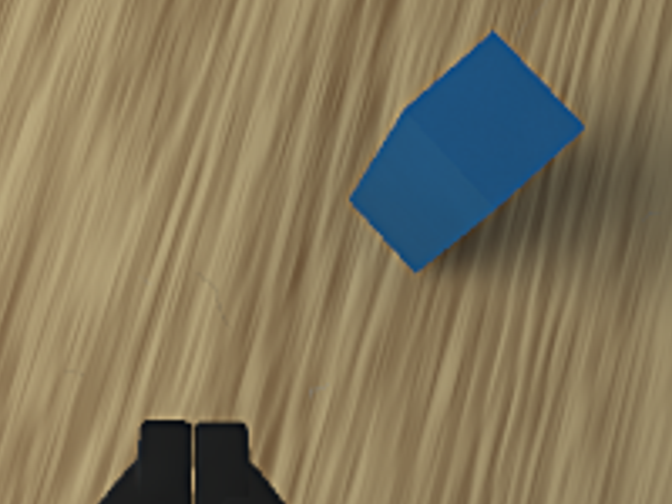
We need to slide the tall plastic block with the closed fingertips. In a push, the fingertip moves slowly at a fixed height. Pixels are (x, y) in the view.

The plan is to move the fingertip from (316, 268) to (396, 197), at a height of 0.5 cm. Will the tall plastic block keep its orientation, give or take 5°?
No.
